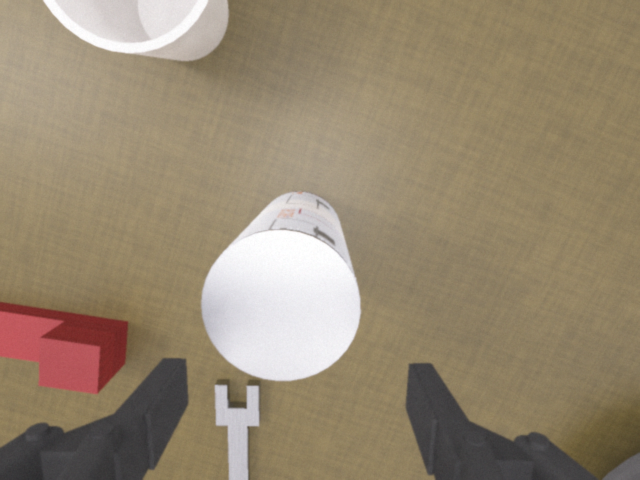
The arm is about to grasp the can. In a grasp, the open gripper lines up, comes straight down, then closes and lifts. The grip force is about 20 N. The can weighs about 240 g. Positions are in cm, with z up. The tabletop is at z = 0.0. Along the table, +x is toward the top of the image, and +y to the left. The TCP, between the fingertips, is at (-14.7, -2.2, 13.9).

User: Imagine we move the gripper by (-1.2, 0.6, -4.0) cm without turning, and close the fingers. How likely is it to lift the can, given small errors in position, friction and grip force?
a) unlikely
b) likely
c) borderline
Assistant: a
